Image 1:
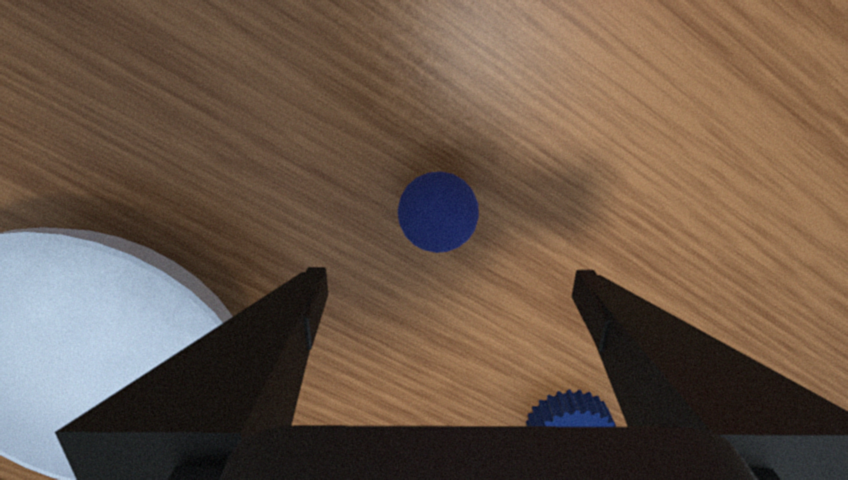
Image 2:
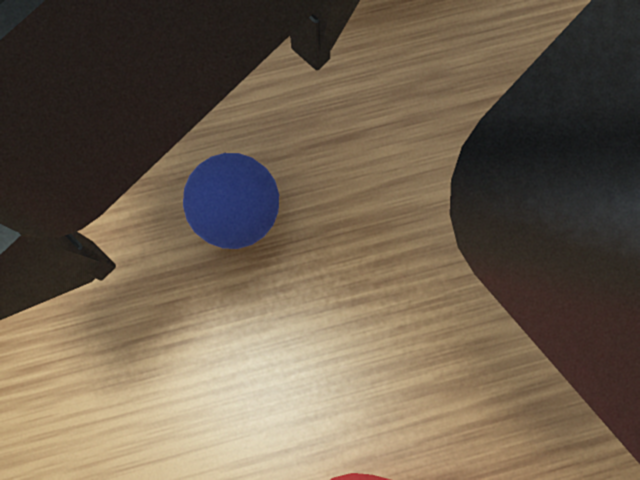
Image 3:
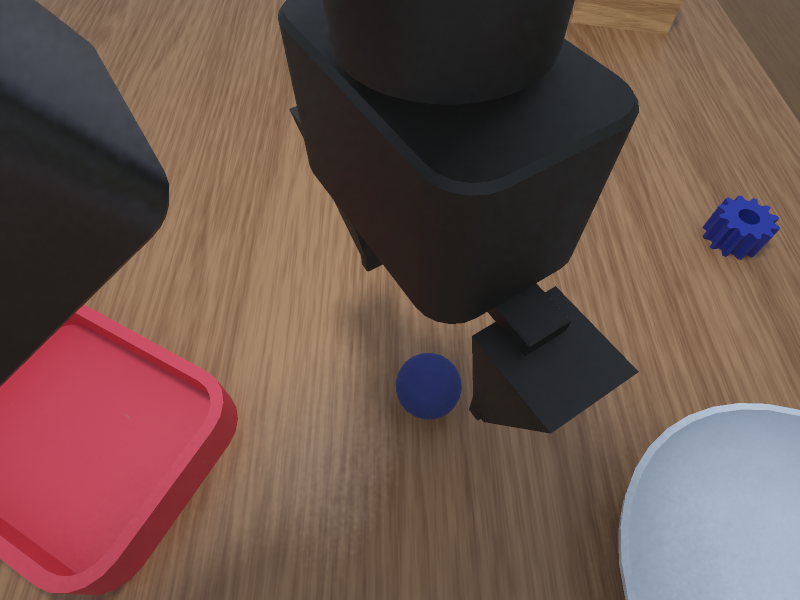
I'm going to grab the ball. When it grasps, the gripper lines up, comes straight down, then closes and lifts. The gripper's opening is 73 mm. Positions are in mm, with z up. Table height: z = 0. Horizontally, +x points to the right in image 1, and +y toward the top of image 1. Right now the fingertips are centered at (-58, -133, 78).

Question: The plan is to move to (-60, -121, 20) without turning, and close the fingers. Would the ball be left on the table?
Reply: Yes.
